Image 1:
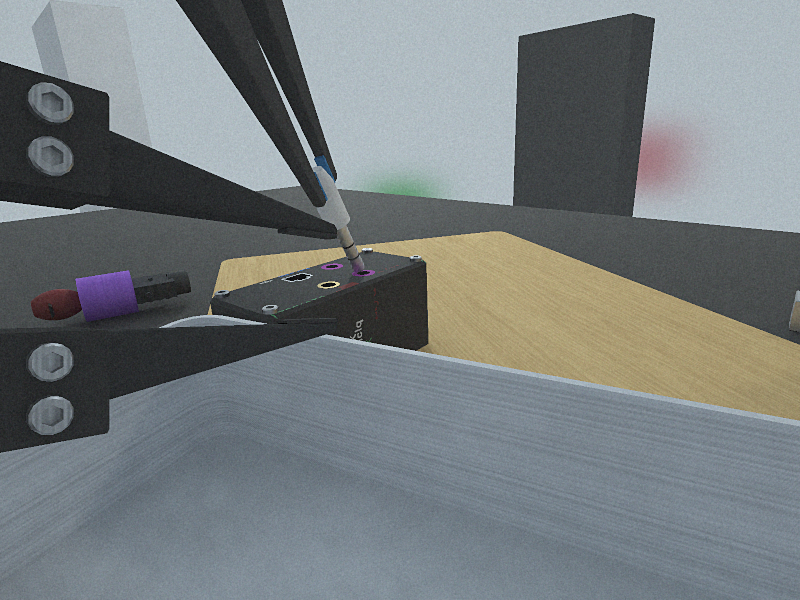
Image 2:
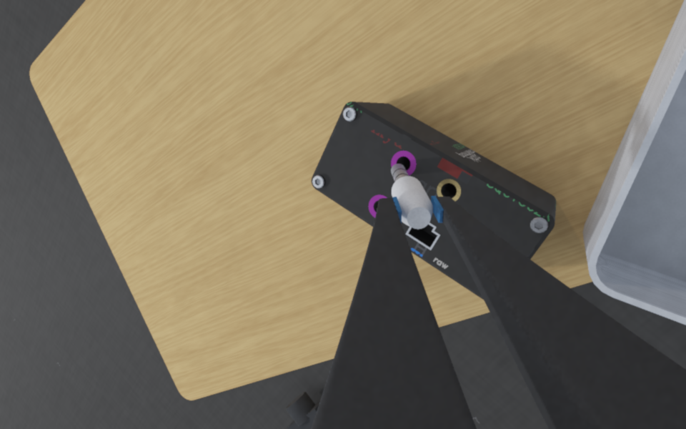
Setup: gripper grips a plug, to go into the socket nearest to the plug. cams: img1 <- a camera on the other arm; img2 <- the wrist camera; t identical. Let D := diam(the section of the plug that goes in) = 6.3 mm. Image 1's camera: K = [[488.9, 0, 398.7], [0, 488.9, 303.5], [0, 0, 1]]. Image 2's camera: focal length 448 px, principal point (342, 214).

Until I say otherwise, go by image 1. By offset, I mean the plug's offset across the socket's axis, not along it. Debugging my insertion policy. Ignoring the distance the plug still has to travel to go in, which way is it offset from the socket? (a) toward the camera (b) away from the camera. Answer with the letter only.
b

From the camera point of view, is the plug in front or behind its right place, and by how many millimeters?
Behind, 3.0 mm

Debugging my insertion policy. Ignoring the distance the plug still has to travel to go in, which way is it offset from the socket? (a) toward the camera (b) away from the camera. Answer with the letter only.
b

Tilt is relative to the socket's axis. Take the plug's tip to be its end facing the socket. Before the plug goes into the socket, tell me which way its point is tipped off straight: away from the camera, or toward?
Away

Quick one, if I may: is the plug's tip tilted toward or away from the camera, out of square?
Away

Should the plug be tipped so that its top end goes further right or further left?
right

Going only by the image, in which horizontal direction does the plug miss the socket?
Leftward
